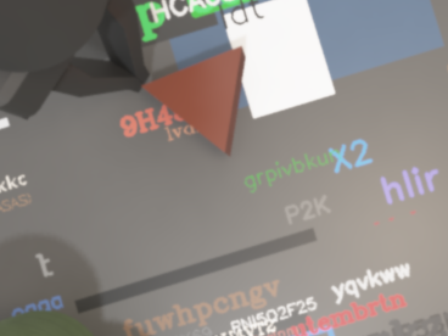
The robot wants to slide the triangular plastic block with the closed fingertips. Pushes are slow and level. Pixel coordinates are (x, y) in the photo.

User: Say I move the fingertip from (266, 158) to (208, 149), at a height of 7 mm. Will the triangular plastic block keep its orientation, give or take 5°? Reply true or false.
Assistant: false
